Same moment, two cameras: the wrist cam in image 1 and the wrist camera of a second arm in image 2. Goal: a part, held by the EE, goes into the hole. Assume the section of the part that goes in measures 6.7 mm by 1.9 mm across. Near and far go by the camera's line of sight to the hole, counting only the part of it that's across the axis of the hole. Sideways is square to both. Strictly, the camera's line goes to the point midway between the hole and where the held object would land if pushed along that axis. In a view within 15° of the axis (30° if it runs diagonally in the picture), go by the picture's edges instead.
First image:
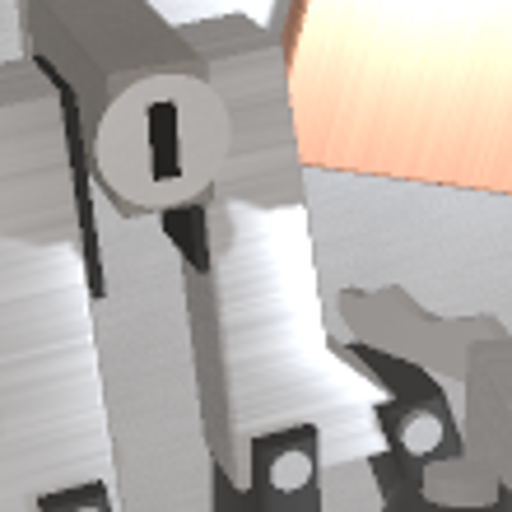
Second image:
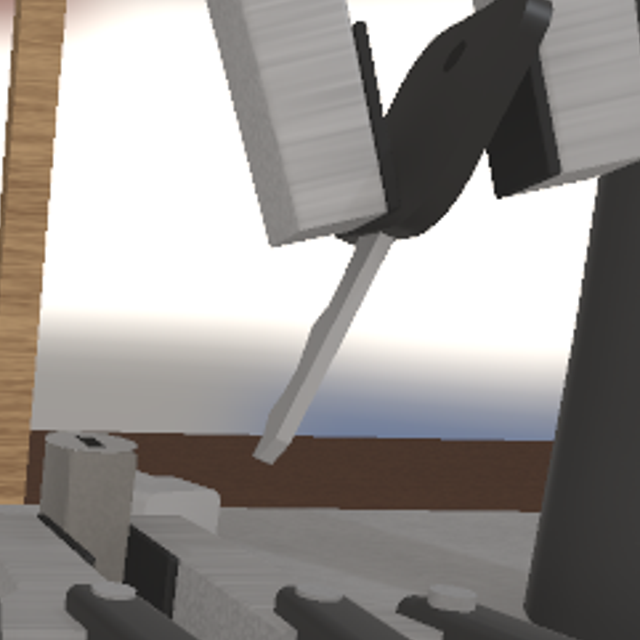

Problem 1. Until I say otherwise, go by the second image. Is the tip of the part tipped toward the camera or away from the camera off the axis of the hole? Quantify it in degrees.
12° toward
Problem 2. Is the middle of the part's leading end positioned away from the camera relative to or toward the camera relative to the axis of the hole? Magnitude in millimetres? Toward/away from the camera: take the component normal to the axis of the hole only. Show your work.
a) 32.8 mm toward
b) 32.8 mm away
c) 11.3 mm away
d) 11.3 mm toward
The second image: tip at (261, 460), hole at (90, 441)
The first image: tip at (344, 298), hole at (163, 141)
Let g be the gap along the axis, d the offset away from the second image's camera, and s the offset to the right in the second image
s ≈ 21.7 mm
In the second image it looks -0.4 mm out along the axis: 0.98 g + 0.2 d - 0.01 s = -0.4
In the first image it looks 3.4 mm across the axis (right is positive): 0.81 d + 0.58 s = 3.4
Solving: g = 2.1 mm, d = -11.3 mm
=> d
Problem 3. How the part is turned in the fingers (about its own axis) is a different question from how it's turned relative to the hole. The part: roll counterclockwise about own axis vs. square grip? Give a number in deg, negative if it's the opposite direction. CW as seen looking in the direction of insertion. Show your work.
Across its tip, its midline runs from (255, 457) to (268, 463)
Square in the fingers, that would run from (254, 457) to (268, 463)
So it's rolled about 1° counterclockwise
=> +1
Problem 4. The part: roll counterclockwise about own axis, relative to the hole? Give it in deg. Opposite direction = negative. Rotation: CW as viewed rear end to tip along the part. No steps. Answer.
-8
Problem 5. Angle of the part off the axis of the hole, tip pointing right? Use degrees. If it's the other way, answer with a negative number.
-18
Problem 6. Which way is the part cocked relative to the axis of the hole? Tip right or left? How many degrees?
18° left
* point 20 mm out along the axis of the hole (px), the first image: (239, 228)
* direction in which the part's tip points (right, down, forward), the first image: [-0.65, -0.27, 0.71]
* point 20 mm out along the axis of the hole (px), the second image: (105, 298)
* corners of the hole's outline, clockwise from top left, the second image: (74, 436), (92, 436), (107, 448), (88, 447)
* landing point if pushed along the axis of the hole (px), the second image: (259, 477)
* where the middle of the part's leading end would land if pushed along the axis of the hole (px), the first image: (335, 288)
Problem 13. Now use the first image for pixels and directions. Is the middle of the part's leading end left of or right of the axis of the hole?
right
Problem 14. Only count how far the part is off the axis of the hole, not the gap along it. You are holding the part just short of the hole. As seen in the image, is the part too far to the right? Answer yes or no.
Yes
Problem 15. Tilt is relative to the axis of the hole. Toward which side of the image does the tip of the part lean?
Left
